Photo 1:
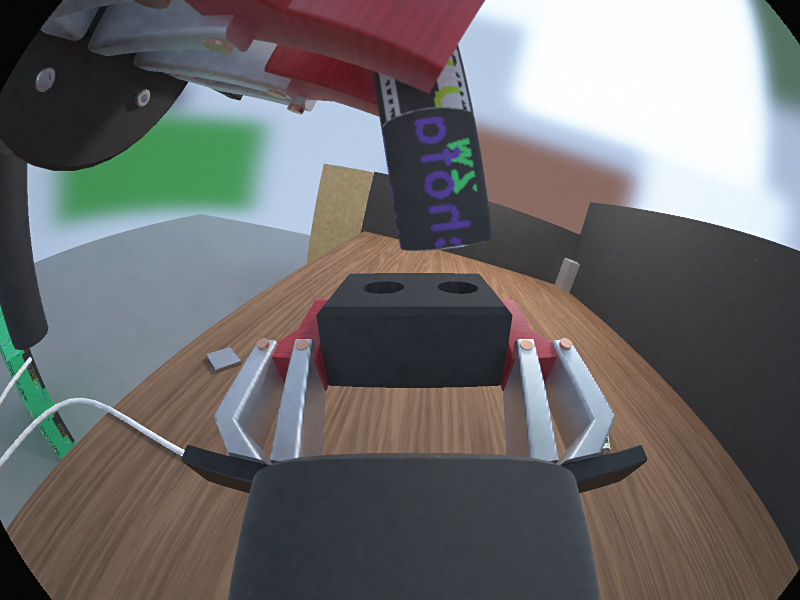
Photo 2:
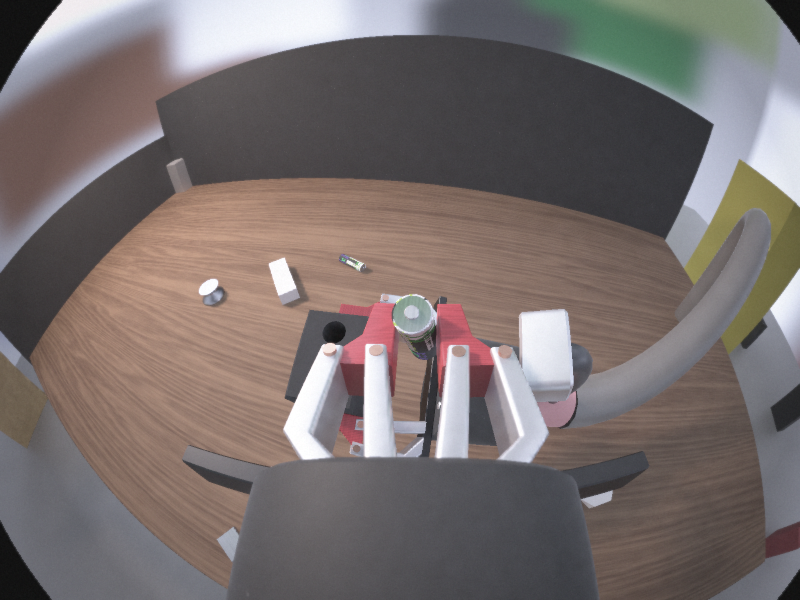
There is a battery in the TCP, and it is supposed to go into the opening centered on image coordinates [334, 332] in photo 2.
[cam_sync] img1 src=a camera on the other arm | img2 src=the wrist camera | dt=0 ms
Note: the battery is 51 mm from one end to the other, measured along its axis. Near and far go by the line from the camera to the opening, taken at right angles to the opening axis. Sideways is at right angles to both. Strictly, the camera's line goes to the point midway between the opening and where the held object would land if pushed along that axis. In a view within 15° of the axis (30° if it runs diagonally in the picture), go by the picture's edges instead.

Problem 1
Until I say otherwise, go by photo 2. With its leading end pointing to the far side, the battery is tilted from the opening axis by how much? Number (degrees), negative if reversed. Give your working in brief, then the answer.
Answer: Leading end at (424, 346)
50 mm back along its center line: (411, 313)
If it were straight, that would be at (423, 294)
The difference has a component of 12.2 px to the near side
At about 2.62 px/mm, that's 12.2 / 2.62 = 4.7 mm
Its tail end leans asin(4.7 / 50) = 5° that way, so its leading end points to the far side
Answer: 5
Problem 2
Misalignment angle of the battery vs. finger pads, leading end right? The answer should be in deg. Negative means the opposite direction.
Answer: 7
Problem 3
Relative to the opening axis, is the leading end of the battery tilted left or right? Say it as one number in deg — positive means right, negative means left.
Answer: 8
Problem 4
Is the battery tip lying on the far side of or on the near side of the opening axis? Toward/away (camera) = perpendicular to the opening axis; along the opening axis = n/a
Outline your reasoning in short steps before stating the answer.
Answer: Photo 2: leading end at (424, 346), opening at (334, 332)
Photo 1: leading end at (446, 243), opening at (457, 287)
Let g be the gap along the axis, d the offset away from photo 2's camera, and s the offset to the right in photo 2
s ≈ 43.3 mm
In photo 2 it looks -31.7 mm out along the axis: 0.49 g + 0.85 d - 0.21 s = -31.7
In photo 1 it looks 6.6 mm out along the axis: 0.96 g + 0.2 d - 0.22 s = 6.6
Solving: g = 25.4 mm, d = -41.2 mm
Answer: Near side
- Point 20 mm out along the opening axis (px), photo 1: (460, 234)
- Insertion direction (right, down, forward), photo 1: [0.00, 0.93, 0.36]
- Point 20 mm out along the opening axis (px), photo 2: (324, 318)
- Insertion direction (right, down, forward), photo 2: [0.04, 0.48, 0.88]
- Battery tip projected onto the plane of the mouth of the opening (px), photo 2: (425, 361)
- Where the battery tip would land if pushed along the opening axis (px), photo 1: (440, 381)
